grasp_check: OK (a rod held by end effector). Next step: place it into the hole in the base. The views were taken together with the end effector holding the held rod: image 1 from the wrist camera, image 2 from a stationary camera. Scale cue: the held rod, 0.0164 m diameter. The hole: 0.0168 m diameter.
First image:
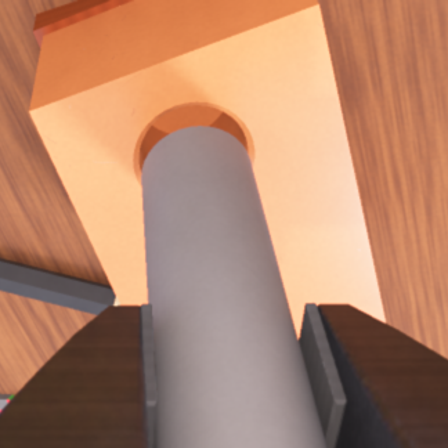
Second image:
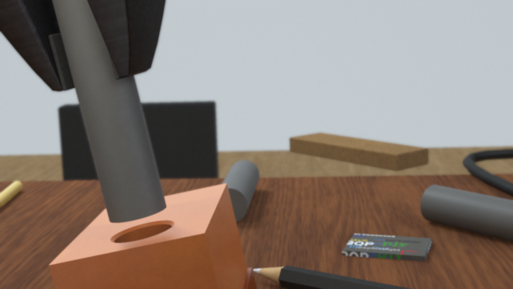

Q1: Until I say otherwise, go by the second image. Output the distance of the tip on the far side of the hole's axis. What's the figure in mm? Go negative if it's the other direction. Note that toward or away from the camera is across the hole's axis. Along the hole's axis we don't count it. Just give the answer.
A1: 0
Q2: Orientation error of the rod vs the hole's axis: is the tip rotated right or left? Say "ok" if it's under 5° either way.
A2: ok
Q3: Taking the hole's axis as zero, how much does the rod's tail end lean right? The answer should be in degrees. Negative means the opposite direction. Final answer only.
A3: 0
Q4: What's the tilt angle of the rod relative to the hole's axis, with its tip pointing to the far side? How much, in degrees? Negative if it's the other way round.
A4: -1
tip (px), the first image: (196, 177)
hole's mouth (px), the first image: (193, 159)
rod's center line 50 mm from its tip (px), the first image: (235, 427)
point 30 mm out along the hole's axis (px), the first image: (212, 275)
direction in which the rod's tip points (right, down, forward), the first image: [0.00, -0.66, 0.76]
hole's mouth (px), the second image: (142, 231)
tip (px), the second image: (138, 213)
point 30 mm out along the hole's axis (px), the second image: (115, 128)
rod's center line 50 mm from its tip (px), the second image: (93, 38)
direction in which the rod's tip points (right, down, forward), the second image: [0.22, 0.97, 0.14]
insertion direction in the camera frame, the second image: [0.22, 0.96, 0.15]
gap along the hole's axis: 5 mm
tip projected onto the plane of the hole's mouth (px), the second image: (142, 231)
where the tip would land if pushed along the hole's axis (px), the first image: (193, 160)
